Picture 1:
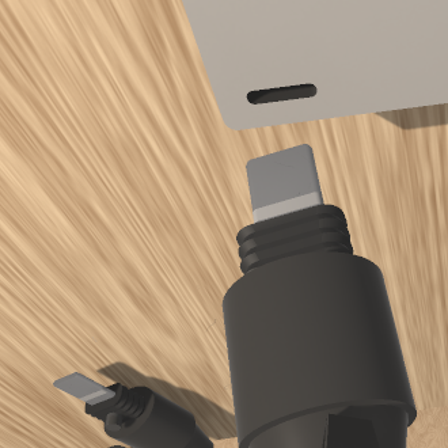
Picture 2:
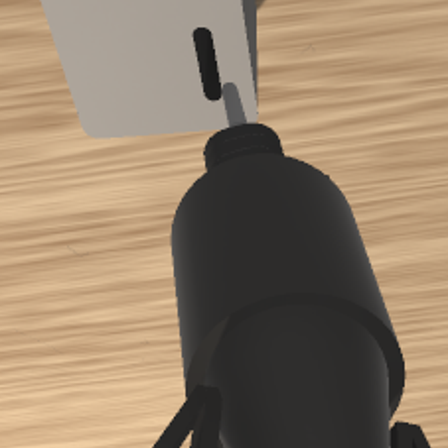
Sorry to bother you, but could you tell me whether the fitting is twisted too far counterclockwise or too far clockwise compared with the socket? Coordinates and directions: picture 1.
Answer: Counterclockwise
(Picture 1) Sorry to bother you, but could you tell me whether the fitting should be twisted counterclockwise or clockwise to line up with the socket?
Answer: Clockwise
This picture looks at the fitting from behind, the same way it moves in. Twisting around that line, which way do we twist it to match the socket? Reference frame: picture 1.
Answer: Clockwise.
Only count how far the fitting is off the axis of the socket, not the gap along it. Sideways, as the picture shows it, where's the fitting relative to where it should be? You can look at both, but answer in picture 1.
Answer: Too far left
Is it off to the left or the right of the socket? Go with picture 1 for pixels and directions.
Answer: left
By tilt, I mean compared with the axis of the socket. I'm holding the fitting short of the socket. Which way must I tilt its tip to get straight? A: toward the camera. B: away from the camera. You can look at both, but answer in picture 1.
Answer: B
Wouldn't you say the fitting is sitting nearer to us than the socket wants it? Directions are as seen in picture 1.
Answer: No
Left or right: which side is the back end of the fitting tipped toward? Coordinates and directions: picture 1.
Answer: Right
